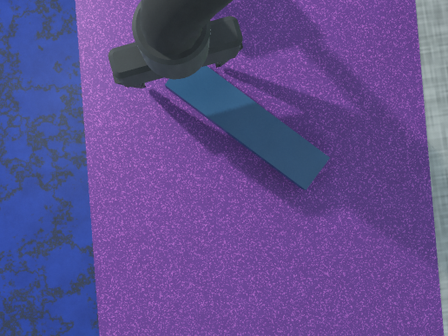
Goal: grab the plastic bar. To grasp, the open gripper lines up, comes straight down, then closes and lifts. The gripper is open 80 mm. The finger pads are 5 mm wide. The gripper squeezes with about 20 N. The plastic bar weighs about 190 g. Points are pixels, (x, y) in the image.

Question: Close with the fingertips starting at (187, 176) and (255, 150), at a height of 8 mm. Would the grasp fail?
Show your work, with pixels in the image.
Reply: Way in: a finger hits the plastic bar at (258, 147).
Answer: Yes.
